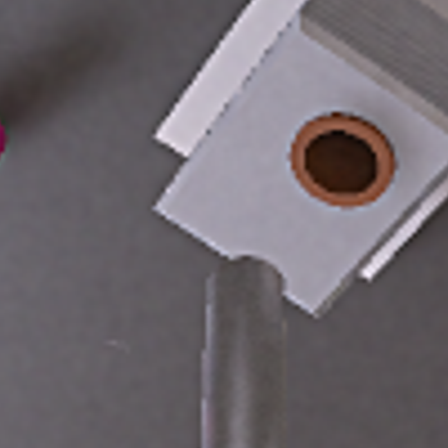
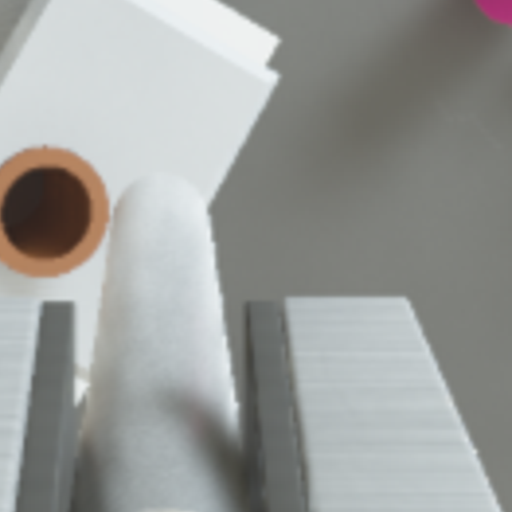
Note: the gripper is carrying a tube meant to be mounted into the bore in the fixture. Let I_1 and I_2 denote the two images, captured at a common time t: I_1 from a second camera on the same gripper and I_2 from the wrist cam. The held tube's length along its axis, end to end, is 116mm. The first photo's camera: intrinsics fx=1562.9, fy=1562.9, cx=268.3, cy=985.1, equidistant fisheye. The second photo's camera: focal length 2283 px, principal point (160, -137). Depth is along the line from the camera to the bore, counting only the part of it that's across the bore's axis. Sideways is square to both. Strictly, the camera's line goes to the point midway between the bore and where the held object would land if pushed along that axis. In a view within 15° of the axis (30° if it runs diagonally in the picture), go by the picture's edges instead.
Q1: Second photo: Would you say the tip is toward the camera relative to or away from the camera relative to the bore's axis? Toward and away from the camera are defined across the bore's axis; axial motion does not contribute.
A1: Away

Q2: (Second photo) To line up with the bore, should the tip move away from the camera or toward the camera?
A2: Toward

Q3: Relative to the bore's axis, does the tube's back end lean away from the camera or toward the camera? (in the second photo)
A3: Toward

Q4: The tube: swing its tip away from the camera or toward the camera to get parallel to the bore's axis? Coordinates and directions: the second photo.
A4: Toward

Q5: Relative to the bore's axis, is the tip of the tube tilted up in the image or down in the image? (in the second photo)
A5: Up

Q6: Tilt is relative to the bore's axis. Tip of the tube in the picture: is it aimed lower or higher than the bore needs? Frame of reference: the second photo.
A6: higher

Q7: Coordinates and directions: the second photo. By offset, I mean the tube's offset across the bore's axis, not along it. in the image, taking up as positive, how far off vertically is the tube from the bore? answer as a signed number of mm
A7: +4.8 mm

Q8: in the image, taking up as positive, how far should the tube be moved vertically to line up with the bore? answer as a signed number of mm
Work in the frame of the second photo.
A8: -4.8 mm
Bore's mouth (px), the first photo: (341, 163)
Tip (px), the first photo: (246, 287)
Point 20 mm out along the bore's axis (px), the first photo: (301, 237)
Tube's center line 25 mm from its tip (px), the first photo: (244, 416)
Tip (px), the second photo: (160, 222)
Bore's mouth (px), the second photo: (46, 212)
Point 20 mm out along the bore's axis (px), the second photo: (93, 242)
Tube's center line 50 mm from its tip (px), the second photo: (160, 324)
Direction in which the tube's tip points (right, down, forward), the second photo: [0.00, 0.01, 1.00]
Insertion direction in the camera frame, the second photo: [-0.27, 0.00, 0.96]
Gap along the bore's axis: 28.3 mm
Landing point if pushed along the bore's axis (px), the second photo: (87, 182)
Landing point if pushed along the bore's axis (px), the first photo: (307, 177)

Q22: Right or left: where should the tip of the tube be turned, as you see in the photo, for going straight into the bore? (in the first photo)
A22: right
